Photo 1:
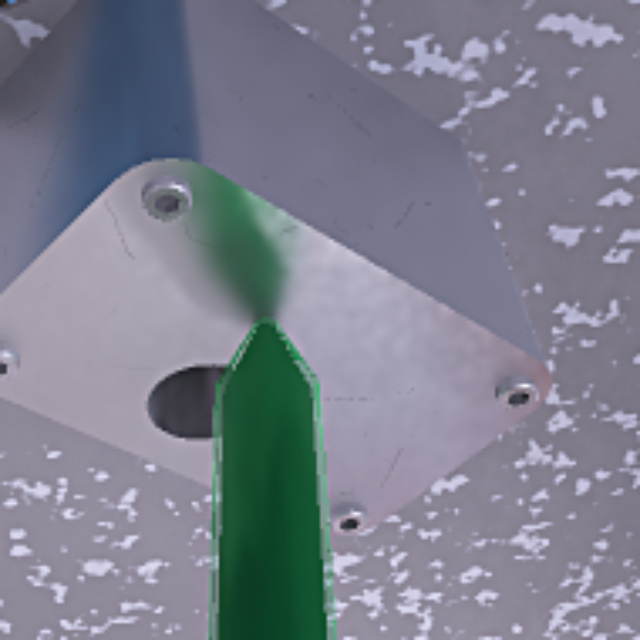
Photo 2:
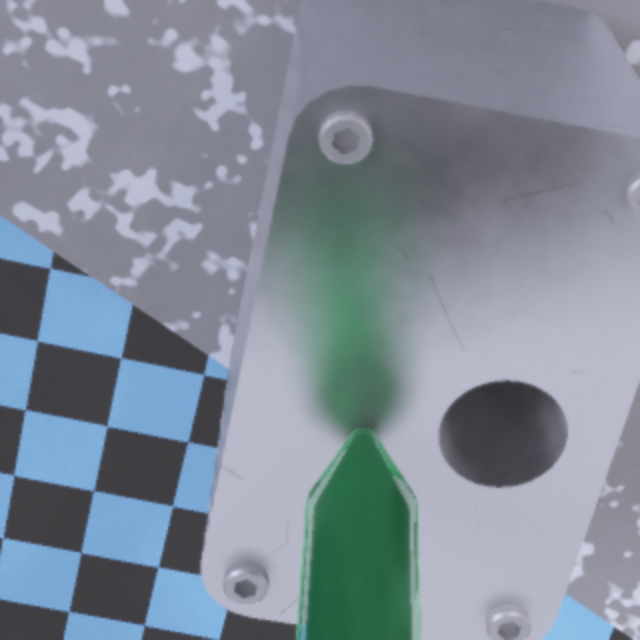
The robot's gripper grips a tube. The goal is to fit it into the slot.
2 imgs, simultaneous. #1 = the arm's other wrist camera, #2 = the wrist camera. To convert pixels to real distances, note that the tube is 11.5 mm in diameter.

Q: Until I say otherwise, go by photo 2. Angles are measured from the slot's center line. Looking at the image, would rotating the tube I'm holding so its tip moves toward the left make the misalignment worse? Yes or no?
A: No
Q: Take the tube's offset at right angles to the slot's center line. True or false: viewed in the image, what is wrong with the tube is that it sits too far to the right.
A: False
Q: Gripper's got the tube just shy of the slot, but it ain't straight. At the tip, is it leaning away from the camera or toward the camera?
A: Toward
